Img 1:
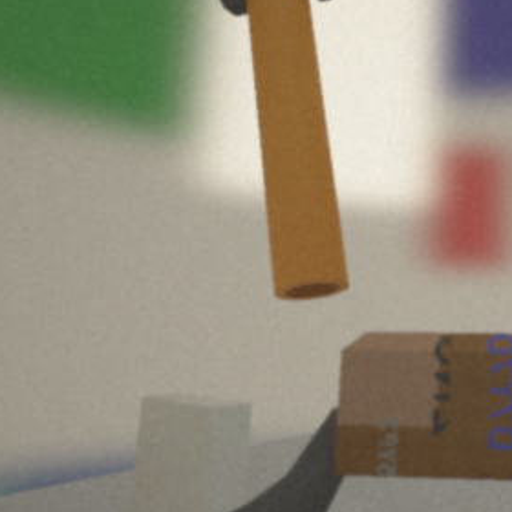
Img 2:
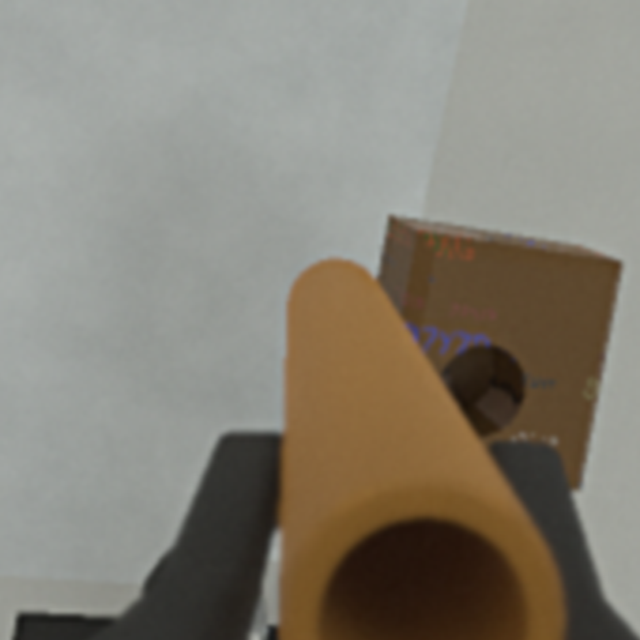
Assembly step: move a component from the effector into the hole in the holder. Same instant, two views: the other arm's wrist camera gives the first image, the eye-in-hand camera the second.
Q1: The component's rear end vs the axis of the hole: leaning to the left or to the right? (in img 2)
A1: Left
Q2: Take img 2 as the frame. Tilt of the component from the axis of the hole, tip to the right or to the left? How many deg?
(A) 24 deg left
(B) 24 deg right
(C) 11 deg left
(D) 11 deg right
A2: D
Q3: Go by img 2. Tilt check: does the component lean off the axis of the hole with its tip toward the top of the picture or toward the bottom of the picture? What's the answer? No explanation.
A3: Down
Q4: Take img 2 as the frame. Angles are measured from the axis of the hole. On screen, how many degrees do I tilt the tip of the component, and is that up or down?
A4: 5°, up
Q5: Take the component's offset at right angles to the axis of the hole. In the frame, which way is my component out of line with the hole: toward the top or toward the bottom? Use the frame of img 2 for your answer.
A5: top
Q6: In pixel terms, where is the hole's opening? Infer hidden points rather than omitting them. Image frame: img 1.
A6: x=457, y=338
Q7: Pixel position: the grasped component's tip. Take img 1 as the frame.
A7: x=312, y=290
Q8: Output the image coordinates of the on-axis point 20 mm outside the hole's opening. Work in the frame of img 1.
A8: x=459, y=203
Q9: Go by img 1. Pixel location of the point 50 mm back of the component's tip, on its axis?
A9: x=283, y=44
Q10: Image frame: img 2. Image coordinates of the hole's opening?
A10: x=481, y=390
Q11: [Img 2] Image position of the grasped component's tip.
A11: x=335, y=307
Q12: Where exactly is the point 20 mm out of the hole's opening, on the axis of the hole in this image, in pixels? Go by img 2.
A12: x=544, y=443
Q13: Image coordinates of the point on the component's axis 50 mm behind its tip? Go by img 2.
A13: x=364, y=410
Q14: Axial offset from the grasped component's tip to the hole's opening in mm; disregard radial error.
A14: 8.1 mm
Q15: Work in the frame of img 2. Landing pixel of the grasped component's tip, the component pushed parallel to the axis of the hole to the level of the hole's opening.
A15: x=321, y=293
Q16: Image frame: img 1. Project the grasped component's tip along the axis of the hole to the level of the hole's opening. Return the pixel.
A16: x=308, y=339
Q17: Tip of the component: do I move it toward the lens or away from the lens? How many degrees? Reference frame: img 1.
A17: Away from the lens, 5°
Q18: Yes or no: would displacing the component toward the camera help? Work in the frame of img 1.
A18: Yes
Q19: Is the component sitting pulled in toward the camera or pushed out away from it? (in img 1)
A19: Pushed out away from the camera, 15.4 mm.
